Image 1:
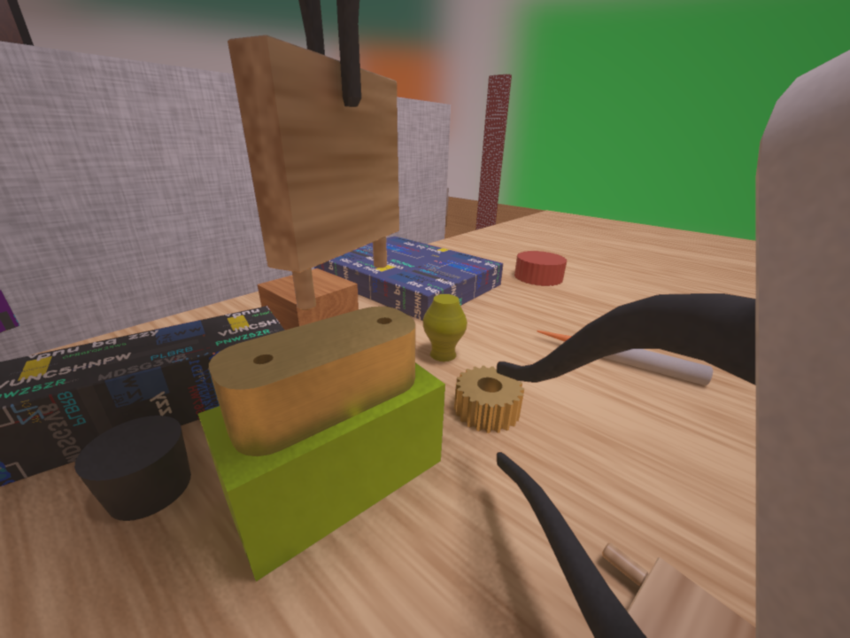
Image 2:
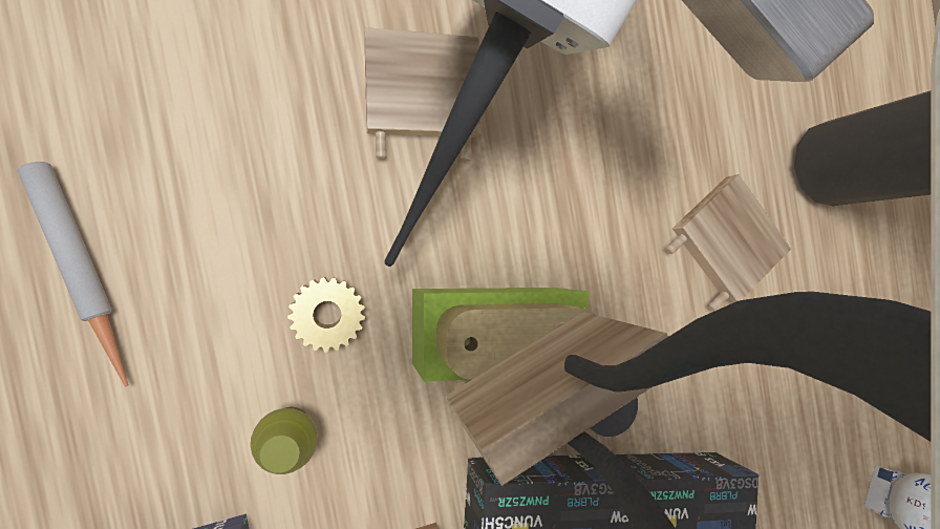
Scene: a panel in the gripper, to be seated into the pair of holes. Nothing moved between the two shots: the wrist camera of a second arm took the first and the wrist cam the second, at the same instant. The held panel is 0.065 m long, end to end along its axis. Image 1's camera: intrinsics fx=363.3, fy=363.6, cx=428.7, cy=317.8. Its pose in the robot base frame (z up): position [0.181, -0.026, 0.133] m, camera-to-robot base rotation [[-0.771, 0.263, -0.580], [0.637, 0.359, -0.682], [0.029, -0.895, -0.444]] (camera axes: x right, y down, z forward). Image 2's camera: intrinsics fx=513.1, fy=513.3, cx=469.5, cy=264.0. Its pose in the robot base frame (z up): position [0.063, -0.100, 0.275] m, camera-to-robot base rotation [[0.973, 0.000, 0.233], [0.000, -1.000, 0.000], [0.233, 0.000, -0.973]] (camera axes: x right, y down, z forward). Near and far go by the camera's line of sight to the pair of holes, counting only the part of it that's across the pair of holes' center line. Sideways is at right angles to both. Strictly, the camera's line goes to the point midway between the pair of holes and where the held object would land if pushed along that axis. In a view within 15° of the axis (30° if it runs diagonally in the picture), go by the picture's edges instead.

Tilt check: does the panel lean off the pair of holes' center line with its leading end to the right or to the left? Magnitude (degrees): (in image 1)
right, 0.4 degrees

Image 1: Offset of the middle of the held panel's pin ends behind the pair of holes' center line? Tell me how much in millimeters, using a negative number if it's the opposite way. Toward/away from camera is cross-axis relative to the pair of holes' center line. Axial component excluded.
7

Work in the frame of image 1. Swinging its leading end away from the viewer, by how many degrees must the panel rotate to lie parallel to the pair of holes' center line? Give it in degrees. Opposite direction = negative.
1.3

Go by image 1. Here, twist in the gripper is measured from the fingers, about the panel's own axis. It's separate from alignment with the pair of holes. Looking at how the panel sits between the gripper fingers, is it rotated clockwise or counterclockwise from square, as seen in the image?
Counterclockwise

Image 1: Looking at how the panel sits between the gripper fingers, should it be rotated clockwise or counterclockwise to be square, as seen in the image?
Clockwise

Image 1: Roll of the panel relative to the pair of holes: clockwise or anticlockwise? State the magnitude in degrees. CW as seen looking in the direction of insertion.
anticlockwise, 28.3 degrees

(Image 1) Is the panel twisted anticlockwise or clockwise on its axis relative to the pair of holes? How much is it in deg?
anticlockwise, 28.3 degrees
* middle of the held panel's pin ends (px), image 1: [349, 283]
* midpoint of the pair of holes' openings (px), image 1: [330, 338]
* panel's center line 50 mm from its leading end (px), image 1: [336, 124]
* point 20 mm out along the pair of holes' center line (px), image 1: [324, 284]
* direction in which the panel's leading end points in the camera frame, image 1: [-0.02, 0.90, 0.43]
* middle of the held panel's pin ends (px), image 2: [512, 357]
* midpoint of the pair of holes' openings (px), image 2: [523, 342]
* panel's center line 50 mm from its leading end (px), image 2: [565, 392]
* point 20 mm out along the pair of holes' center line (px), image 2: [540, 349]
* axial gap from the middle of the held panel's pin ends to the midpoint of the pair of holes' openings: 17 mm
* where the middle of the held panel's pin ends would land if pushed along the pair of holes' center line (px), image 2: [499, 350]
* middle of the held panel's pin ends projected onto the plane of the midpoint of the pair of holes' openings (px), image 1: [352, 326]
